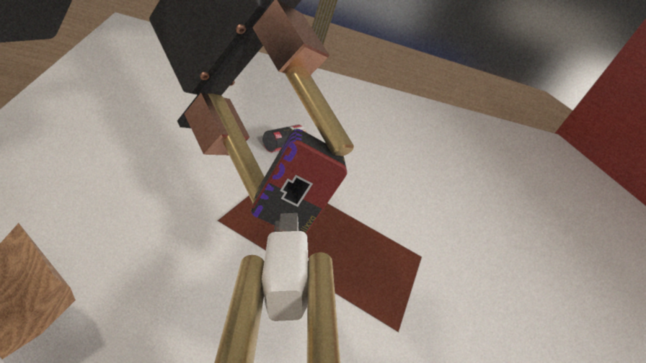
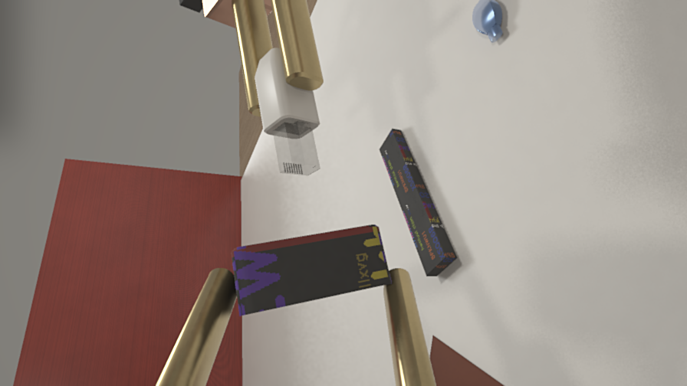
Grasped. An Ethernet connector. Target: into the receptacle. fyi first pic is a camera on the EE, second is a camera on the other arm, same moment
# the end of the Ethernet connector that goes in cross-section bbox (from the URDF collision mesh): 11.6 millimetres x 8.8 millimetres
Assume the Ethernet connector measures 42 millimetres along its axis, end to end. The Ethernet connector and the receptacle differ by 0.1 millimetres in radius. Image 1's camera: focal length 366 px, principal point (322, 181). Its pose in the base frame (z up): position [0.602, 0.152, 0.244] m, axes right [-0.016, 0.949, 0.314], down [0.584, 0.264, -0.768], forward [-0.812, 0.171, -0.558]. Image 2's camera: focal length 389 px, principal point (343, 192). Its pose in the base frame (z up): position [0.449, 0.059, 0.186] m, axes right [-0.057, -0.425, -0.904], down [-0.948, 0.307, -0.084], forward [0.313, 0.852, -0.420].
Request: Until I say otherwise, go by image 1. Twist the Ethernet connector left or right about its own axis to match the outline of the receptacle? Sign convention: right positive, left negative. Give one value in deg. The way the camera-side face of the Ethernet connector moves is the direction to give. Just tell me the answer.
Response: 31.9
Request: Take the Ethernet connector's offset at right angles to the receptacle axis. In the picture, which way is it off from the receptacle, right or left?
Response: left
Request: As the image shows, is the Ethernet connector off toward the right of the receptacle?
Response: No
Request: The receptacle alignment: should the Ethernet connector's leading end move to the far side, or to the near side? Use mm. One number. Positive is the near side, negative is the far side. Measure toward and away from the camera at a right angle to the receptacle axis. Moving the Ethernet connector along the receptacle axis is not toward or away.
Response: 3
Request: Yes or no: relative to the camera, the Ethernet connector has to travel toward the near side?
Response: Yes
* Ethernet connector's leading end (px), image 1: (290, 225)
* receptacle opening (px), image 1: (296, 191)
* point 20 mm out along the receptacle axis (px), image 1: (295, 215)
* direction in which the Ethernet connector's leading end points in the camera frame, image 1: [-0.04, -0.46, 0.89]
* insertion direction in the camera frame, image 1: [-0.03, -0.45, 0.89]
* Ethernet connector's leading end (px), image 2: (300, 171)
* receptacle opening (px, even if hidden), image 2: (301, 242)
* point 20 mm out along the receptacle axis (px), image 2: (290, 181)
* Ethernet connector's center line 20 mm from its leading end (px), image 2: (290, 115)
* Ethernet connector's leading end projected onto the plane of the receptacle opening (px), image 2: (313, 240)
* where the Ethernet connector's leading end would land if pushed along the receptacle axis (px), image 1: (292, 196)
